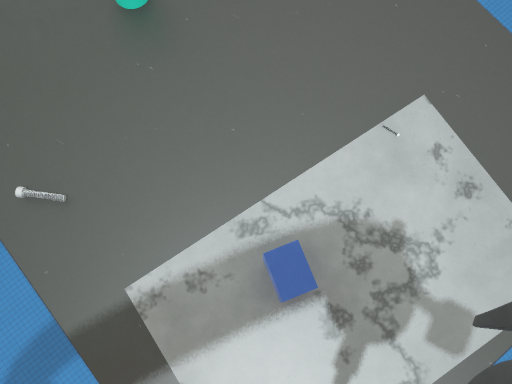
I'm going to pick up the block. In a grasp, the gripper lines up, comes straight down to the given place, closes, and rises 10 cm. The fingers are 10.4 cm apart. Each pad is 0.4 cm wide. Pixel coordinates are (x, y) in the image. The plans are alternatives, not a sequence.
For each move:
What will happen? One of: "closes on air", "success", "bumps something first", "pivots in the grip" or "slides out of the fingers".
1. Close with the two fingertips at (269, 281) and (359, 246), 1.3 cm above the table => success
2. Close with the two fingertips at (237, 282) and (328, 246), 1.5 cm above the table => success
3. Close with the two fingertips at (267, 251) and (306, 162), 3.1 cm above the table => bumps something first
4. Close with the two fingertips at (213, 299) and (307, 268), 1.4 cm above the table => success
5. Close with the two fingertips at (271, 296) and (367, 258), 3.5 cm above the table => slides out of the fingers
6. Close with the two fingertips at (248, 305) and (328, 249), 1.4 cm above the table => success
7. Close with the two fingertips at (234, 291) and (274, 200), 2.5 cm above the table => closes on air
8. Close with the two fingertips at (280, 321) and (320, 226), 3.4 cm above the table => slides out of the fingers
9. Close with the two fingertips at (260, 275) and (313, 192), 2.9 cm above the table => slides out of the fingers
